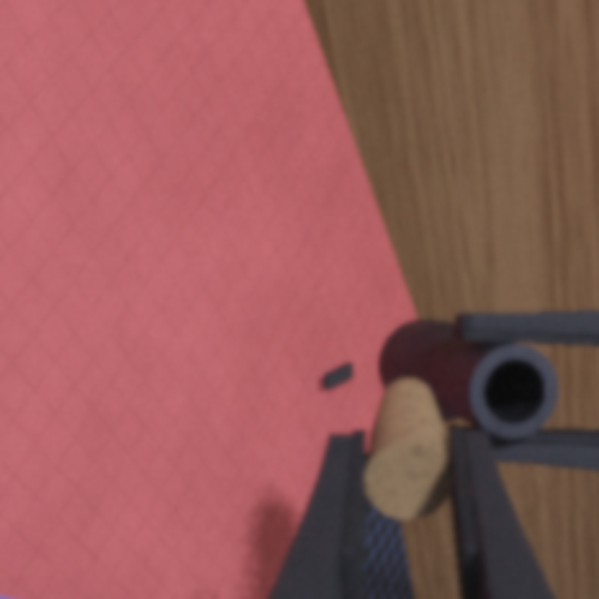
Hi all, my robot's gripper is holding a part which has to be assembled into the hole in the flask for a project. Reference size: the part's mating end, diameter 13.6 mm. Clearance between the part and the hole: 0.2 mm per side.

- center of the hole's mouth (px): (514, 391)
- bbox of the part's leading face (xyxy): [381, 378, 433, 426]
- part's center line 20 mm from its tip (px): (408, 446)
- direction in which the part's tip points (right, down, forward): [-0.03, -0.43, 0.90]
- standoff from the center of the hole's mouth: 10.7 mm
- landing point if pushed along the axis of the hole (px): (394, 397)
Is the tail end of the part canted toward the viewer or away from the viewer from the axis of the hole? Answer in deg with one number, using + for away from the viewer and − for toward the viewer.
-7
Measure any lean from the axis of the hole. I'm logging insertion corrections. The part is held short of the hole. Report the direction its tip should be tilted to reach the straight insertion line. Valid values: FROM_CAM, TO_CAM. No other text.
TO_CAM
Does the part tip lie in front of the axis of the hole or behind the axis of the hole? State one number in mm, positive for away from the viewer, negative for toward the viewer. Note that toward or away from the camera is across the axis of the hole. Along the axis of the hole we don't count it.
-24.6
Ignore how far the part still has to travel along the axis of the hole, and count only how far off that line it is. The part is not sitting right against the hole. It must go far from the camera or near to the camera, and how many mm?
Far from the camera, by 24.6 mm.
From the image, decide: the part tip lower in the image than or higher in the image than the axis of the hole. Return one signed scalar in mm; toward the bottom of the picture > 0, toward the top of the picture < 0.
9.4
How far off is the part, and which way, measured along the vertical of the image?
9.4 mm toward the bottom
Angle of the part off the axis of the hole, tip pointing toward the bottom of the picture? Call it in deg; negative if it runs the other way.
-20
